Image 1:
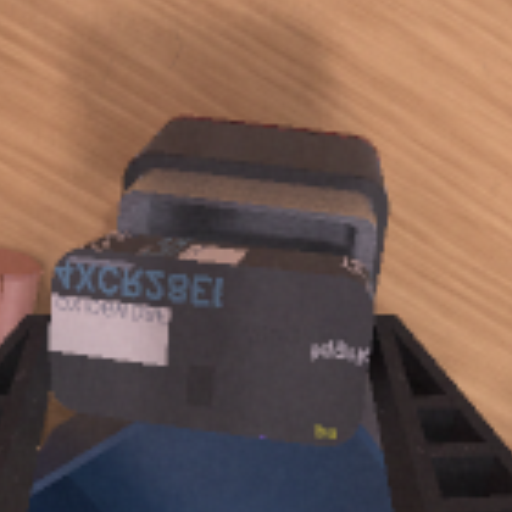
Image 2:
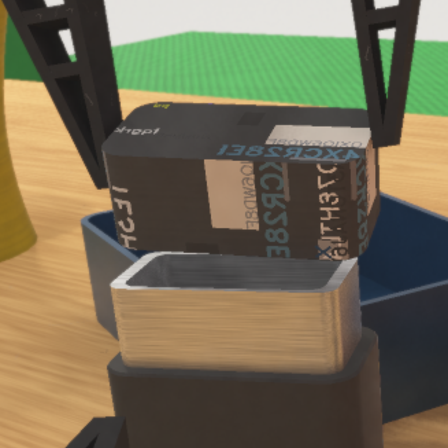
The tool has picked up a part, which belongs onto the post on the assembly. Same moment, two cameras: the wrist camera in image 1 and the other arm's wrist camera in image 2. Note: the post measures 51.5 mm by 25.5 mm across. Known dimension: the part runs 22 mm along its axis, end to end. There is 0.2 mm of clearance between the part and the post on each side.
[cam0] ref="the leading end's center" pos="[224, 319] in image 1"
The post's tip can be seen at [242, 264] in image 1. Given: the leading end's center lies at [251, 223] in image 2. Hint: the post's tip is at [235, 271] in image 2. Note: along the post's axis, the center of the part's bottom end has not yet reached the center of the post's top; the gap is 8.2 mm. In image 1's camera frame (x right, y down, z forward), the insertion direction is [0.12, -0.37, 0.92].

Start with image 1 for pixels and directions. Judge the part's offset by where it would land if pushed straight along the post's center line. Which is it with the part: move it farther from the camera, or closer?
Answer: Move it closer to the camera, 9.0 mm.
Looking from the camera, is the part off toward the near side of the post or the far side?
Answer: Far side
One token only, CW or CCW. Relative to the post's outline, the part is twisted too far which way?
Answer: CCW
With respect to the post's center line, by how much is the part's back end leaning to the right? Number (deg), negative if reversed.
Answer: -5
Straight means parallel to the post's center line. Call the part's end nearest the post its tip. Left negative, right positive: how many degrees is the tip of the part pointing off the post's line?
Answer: 5°
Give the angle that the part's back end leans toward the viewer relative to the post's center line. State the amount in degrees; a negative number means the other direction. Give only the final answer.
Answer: 9
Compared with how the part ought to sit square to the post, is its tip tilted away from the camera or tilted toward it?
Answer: Away from the camera
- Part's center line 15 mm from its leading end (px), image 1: [211, 338]
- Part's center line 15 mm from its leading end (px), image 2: [245, 161]
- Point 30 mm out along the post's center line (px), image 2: [220, 135]
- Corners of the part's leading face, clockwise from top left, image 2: [154, 189], [384, 200], [362, 263], [110, 249]
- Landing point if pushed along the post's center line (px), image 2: [255, 258]
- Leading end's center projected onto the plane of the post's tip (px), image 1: [229, 303]
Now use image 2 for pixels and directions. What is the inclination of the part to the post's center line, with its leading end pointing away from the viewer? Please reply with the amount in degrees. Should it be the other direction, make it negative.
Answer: 11
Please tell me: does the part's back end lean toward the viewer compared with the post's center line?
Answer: Yes
